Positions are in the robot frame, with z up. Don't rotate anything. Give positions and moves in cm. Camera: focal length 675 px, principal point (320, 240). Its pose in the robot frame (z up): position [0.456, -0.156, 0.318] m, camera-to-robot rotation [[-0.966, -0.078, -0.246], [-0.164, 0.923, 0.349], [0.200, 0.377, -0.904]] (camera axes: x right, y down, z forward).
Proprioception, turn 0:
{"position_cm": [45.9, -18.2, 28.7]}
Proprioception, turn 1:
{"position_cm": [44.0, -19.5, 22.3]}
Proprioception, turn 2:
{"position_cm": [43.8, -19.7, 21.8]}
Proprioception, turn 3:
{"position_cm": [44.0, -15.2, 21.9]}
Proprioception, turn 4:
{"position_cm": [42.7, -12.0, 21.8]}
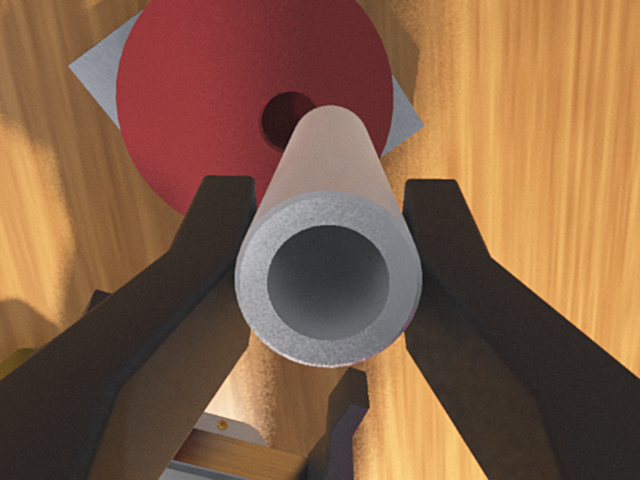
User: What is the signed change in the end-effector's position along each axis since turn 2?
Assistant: [-1.1, 7.7, 0.0]
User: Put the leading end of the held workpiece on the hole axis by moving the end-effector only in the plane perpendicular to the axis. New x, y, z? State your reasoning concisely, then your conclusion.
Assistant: Now at [42.7, -12.0, 21.8]
Move by [0.4, 0.3, 0.0]
x: 42.7 + 0.4 = 43.1
y: -12.0 + 0.3 = -11.7
z: 21.8 + 0.0 = 21.8
Answer: [43.1, -11.7, 21.8]
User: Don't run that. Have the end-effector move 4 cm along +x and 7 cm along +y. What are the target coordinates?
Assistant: [46.7, -5.0, 21.8]
